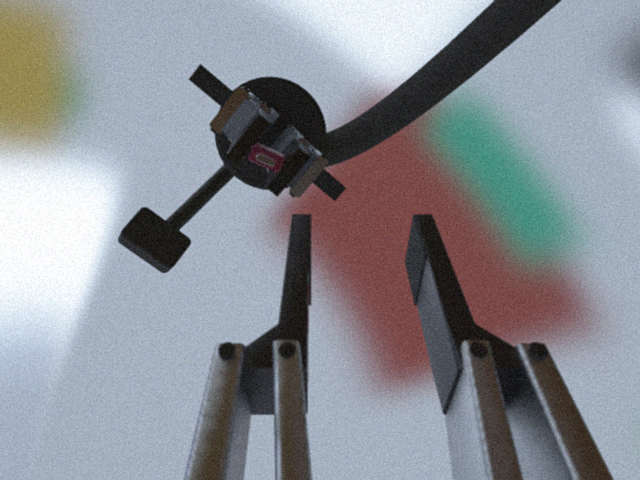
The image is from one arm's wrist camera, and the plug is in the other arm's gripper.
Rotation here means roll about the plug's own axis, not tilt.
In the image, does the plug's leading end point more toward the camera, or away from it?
toward
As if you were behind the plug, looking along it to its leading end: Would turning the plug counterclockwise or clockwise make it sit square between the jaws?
counterclockwise
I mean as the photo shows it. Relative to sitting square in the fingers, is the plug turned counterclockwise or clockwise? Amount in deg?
counterclockwise, 16 deg
